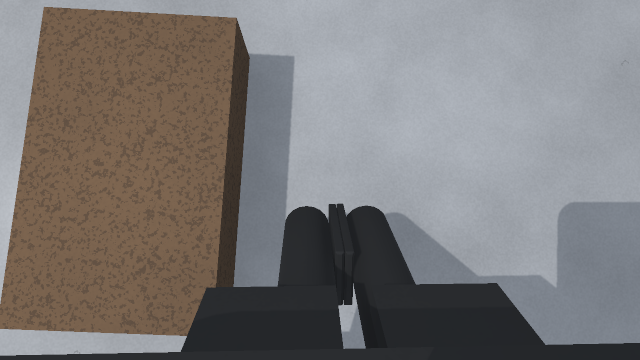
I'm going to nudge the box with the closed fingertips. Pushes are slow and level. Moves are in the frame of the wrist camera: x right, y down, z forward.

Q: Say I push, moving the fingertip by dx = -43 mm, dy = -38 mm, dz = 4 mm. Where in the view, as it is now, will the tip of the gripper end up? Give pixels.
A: (188, 95)

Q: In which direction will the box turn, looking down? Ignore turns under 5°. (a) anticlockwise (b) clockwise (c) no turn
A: a

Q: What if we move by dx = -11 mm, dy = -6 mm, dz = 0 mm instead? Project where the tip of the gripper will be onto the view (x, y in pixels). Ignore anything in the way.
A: (296, 203)

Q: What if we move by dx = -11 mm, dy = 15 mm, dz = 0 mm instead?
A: (295, 278)
